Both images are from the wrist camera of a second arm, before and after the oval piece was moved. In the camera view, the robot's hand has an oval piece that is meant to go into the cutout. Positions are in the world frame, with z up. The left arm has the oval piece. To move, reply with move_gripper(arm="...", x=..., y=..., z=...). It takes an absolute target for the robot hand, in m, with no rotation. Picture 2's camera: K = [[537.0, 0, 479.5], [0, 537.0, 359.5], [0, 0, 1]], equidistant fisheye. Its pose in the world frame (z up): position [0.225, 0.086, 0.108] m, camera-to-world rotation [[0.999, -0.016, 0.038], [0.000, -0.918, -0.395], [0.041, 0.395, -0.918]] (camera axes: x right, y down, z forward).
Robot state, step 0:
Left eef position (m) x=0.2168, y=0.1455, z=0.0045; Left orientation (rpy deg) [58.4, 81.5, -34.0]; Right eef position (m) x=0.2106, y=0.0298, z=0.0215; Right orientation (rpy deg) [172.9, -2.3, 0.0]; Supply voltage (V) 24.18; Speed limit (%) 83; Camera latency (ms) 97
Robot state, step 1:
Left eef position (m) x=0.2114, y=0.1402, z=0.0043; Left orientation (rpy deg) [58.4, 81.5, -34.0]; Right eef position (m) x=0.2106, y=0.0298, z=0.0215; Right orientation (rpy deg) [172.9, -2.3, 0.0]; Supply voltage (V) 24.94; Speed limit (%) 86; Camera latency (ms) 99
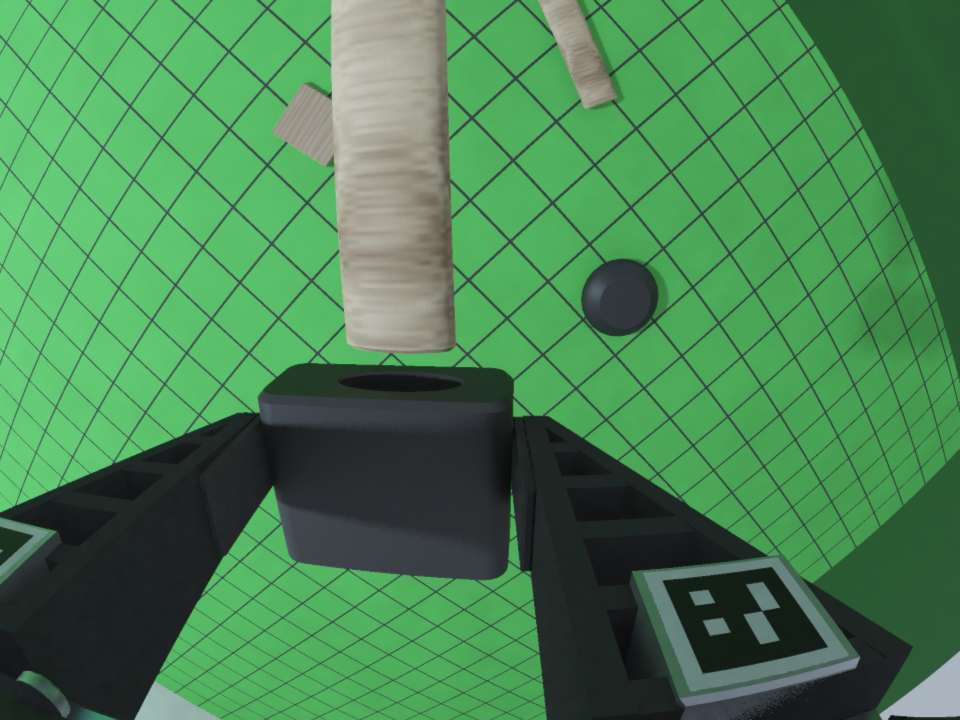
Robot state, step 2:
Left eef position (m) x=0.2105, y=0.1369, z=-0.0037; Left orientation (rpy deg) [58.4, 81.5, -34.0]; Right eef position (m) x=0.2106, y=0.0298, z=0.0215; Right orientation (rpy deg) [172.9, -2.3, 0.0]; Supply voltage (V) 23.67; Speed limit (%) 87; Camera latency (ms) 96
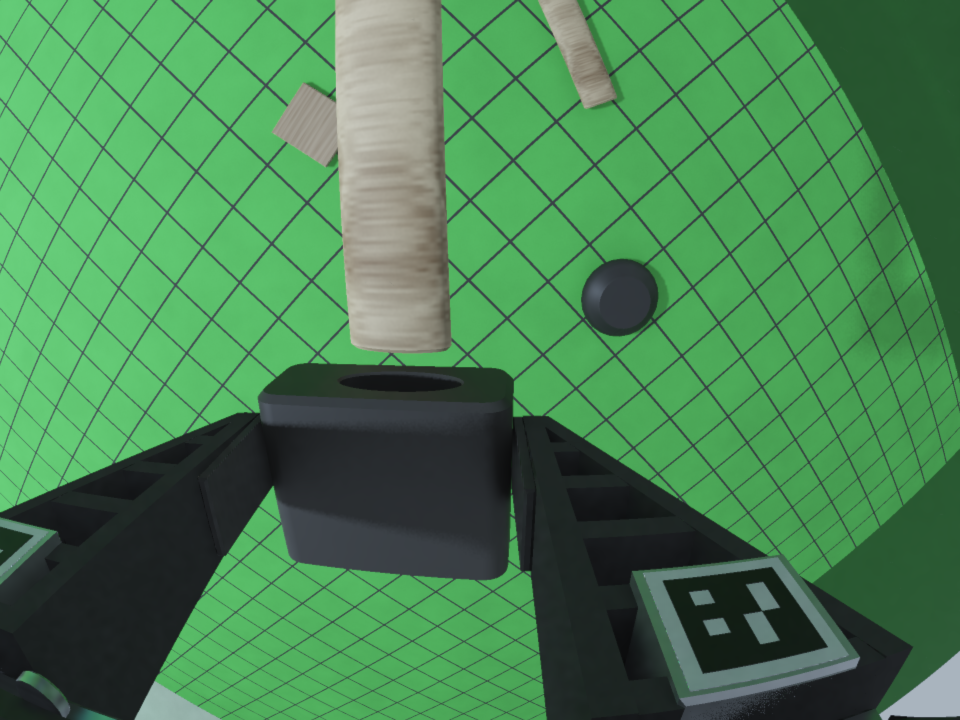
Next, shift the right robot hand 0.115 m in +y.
move_gripper(arm="right", x=0.2106, y=0.1448, z=0.0215)
